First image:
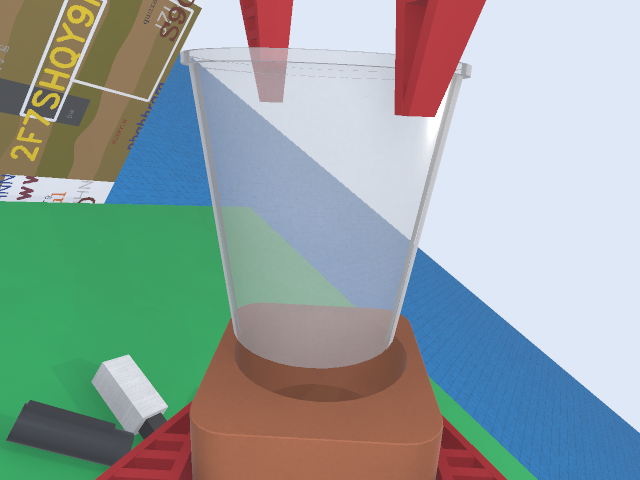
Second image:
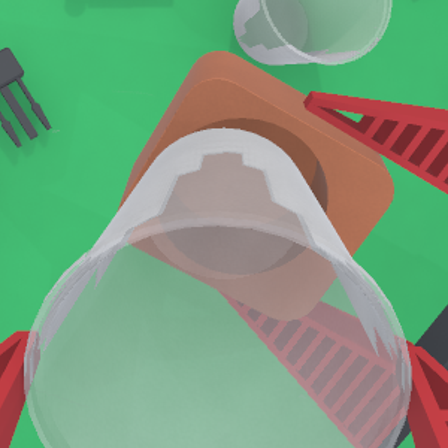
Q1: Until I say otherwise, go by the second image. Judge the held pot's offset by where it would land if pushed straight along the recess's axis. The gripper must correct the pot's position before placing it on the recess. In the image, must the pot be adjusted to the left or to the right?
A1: To the right
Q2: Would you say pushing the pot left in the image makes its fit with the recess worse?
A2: Yes
